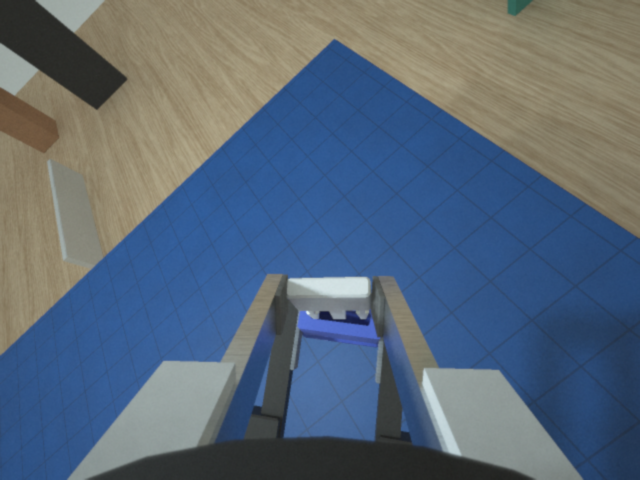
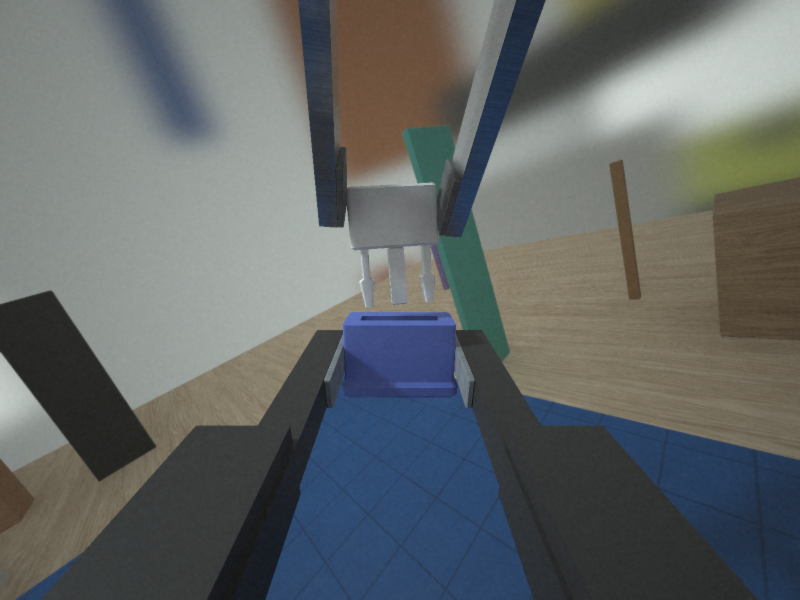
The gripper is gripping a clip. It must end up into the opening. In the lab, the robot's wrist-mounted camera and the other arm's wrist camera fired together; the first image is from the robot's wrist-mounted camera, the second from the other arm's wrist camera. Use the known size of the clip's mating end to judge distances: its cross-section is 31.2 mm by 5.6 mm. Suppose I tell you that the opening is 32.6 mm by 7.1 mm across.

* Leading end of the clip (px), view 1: (339, 313)
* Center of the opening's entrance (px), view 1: (340, 315)
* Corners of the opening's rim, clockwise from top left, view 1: (311, 305), (371, 313), (369, 326), (309, 318)
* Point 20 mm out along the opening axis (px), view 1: (338, 308)
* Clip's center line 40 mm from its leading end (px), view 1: (329, 291)
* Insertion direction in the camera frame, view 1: [0.10, 0.38, 0.92]
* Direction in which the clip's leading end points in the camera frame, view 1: [0.16, 0.42, 0.89]
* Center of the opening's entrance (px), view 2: (399, 318)
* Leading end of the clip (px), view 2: (399, 303)
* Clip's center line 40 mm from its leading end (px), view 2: (392, 204)
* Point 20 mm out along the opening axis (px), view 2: (399, 271)
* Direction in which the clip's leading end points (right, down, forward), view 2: [0.07, 0.98, 0.17]
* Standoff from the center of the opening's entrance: 6.6 mm
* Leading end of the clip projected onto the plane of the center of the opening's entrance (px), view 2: (399, 318)
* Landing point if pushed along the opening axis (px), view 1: (340, 315)

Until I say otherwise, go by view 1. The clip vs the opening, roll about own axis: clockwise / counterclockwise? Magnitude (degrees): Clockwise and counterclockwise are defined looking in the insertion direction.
Counterclockwise, 7°

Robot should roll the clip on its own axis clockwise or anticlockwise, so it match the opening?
clockwise

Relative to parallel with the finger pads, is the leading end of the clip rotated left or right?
Right

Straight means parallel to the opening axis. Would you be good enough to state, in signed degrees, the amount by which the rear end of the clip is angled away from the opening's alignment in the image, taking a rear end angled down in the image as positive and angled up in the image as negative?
-3°

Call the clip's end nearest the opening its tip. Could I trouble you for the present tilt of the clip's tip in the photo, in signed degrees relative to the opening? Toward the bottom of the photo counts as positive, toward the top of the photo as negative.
+3°

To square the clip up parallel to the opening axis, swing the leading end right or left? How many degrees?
Left, 4°

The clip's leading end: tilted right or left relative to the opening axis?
Right
